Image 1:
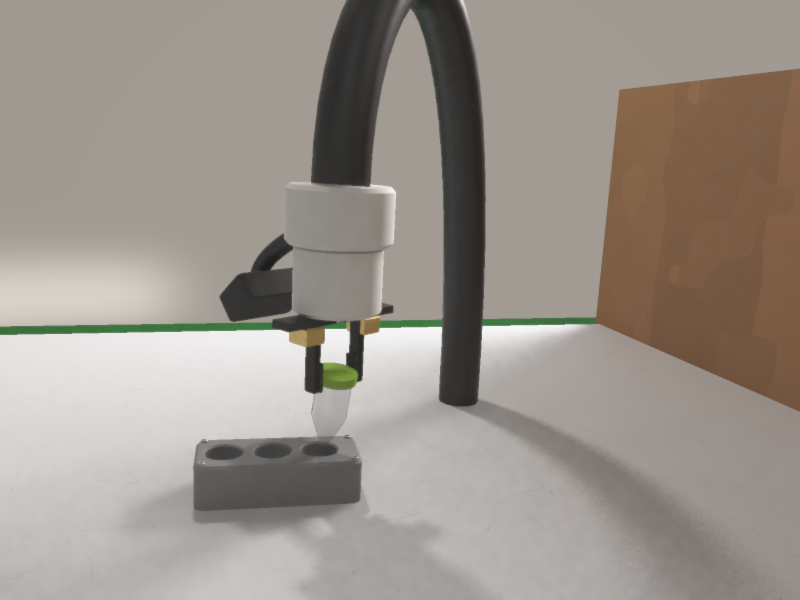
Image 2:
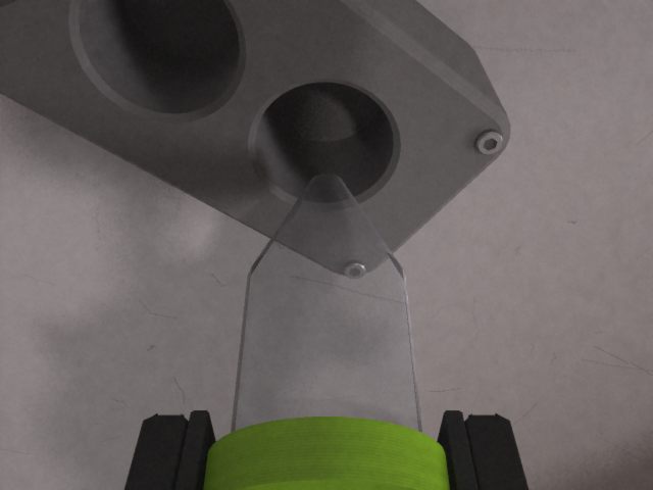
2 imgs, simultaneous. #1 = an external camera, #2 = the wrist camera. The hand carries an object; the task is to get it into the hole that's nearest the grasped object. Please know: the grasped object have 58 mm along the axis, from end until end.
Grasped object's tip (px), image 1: (324, 443)
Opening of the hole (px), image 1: (319, 448)
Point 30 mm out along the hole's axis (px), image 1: (320, 409)
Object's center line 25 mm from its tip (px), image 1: (329, 413)
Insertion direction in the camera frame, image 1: [-0.05, 0.98, 0.19]
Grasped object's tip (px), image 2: (326, 185)
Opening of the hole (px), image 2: (324, 150)
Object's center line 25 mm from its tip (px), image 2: (326, 296)
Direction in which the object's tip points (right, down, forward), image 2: [0.00, -0.78, 0.63]
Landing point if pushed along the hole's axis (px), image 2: (326, 170)
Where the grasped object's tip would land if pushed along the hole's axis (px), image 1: (323, 450)

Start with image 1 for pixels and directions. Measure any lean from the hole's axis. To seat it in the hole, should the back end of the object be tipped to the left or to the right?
left

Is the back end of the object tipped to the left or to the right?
right

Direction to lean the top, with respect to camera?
Away from the camera.

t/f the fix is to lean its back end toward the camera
false

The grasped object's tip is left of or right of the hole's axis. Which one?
Right

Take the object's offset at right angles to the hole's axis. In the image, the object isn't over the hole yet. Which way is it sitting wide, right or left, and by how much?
Right, 3.3 mm

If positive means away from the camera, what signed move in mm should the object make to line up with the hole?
+3.0 mm

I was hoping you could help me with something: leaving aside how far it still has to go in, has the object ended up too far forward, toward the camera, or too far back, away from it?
forward

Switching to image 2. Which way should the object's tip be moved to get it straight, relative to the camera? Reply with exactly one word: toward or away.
away

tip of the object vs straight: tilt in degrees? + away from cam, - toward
-10°
